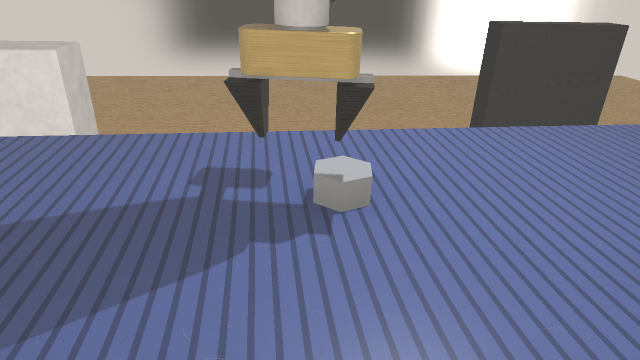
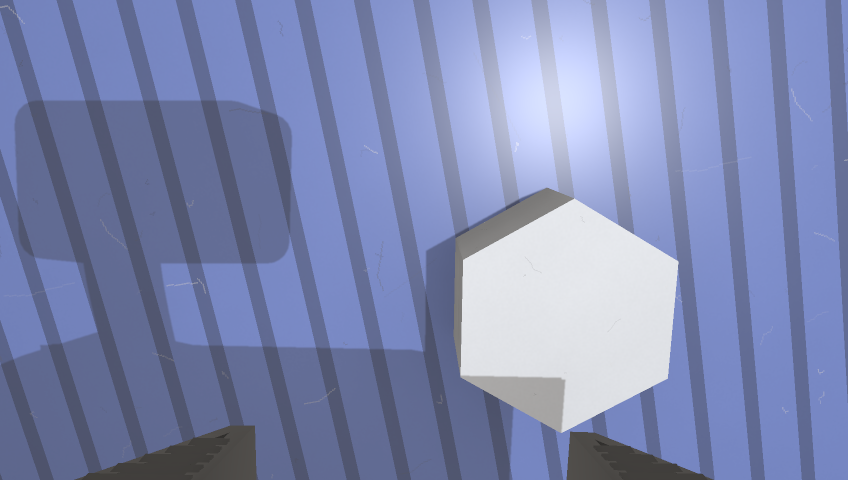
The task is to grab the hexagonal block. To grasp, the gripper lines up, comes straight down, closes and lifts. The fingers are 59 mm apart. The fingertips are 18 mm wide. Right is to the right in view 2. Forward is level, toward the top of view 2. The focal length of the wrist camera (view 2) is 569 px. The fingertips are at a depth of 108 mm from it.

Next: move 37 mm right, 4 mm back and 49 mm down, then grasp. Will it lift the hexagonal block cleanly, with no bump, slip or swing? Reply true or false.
true

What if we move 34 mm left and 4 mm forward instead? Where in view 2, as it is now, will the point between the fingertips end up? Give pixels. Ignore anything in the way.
(234, 453)

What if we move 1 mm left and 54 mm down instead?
(409, 361)

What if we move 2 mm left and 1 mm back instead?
(401, 477)

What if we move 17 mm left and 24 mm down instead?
(341, 411)

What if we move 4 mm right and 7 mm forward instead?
(431, 438)

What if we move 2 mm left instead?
(403, 471)
